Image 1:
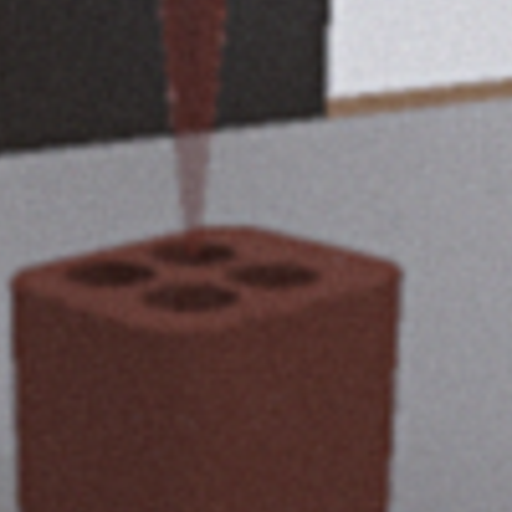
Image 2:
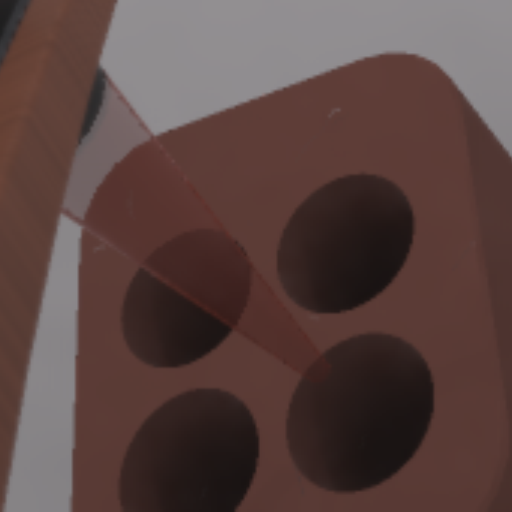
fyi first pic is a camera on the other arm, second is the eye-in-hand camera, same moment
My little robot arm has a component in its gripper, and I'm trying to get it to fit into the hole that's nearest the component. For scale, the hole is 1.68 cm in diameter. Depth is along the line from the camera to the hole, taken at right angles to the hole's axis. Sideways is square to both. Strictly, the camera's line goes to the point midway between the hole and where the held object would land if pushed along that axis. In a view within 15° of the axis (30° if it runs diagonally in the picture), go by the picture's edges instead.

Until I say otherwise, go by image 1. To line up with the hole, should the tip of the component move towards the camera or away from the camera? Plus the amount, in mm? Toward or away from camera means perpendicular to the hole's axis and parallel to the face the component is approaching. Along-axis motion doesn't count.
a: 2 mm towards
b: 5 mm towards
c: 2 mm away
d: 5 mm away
a

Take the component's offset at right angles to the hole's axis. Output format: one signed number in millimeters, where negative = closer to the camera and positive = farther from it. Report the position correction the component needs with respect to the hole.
-2
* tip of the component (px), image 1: x=192, y=254
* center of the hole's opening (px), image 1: x=189, y=297
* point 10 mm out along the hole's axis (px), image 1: x=190, y=238
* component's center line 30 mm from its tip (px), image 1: x=193, y=70
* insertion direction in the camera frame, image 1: [0.00, 0.93, 0.37]
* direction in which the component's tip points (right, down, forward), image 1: [0.00, 0.93, 0.37]
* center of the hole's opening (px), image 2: x=359, y=410
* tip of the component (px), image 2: x=319, y=371
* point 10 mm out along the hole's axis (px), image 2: x=314, y=368
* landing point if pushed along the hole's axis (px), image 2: x=350, y=401
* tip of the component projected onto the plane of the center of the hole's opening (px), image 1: x=191, y=294

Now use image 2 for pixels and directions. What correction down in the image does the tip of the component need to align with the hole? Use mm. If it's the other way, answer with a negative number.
0
